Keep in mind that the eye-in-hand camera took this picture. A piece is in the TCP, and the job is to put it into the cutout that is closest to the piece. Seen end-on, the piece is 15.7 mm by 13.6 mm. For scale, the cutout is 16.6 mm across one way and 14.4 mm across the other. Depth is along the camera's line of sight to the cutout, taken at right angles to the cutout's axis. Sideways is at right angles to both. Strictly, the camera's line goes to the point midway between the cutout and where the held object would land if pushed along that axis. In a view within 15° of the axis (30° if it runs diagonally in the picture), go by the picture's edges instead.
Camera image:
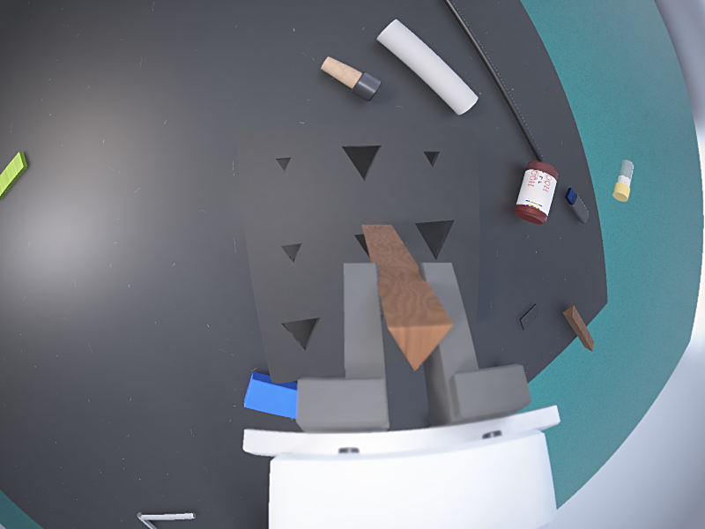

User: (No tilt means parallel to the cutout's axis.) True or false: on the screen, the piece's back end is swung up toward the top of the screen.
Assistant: False
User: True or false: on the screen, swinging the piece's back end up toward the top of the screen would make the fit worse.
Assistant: False
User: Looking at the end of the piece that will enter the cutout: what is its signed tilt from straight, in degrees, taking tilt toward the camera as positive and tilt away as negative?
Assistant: -7.8°
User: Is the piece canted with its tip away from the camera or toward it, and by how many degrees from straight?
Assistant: Tip away from the camera, 7.8°
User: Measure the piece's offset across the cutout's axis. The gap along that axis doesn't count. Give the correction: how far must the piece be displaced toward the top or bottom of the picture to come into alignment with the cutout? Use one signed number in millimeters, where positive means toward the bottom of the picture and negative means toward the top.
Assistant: +6 mm
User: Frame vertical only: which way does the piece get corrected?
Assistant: Toward the bottom
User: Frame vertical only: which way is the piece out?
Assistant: Toward the top
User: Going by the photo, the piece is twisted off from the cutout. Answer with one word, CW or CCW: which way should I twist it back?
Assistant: CCW
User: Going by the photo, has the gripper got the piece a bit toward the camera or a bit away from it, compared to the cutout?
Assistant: A bit toward the camera, 3 mm.
